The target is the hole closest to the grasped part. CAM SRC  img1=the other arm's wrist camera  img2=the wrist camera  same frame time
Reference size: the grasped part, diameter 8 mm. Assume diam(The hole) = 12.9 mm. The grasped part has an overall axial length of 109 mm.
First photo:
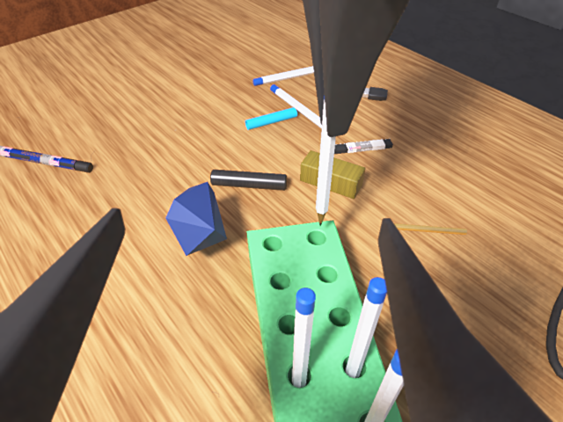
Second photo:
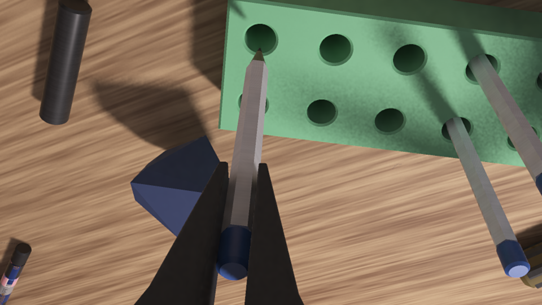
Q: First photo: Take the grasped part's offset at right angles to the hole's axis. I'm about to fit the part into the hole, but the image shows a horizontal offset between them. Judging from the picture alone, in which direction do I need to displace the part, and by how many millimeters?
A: Left, 1.7 mm.
